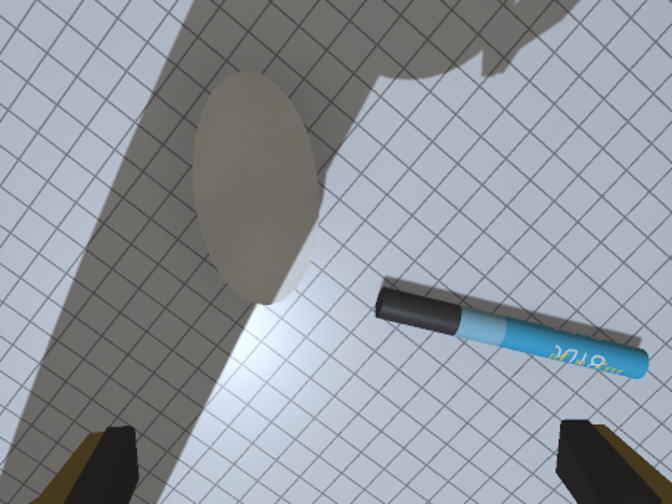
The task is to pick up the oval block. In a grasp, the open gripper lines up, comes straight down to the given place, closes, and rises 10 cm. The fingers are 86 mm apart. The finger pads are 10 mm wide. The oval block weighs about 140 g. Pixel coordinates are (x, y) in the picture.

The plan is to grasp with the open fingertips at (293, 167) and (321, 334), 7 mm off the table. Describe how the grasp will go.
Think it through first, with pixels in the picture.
Way in: a finger hits the oval block at (304, 160).
Answer: A finger hits the oval block on the way in.
